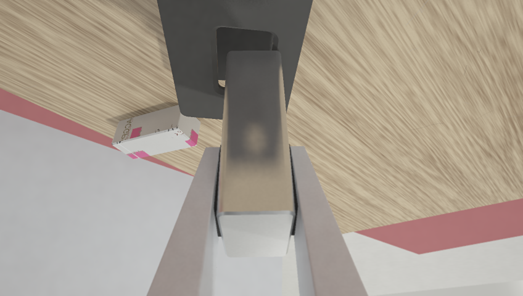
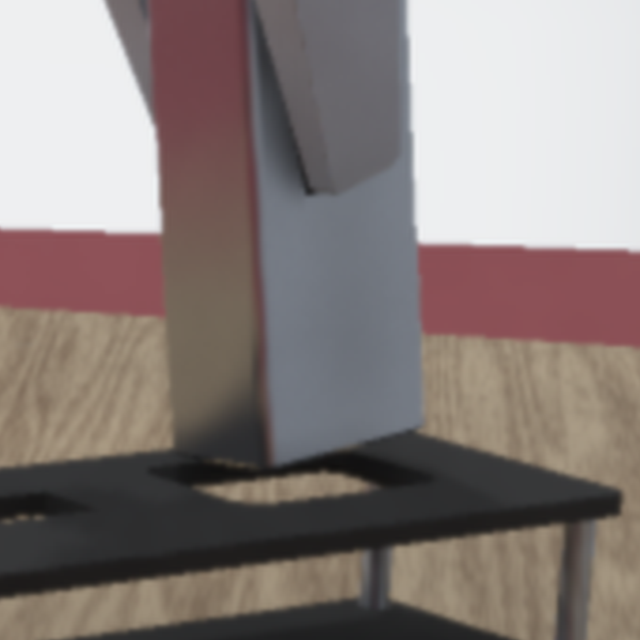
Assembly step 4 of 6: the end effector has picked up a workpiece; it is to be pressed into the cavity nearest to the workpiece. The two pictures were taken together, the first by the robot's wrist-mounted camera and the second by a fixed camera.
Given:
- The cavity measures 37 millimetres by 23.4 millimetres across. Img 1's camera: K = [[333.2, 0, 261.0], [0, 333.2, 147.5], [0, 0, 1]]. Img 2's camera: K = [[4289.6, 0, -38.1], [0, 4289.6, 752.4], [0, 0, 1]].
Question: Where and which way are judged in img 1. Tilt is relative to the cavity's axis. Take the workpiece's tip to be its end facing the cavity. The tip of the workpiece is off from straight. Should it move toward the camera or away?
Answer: toward

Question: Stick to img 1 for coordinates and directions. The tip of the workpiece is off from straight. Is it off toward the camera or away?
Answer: away

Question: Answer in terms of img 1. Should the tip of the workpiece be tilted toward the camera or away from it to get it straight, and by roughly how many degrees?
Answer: Toward the camera, 6°

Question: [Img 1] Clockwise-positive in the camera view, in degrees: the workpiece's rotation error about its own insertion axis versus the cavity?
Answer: -4°

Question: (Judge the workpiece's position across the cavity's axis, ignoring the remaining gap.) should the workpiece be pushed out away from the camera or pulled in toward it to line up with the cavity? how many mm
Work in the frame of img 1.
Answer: pulled in toward the camera, 6 mm

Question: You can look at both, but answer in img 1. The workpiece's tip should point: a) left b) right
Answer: b

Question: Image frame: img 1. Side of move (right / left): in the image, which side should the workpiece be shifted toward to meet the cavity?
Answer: Left

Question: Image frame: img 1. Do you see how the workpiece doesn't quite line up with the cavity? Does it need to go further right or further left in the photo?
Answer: It needs to go further left.
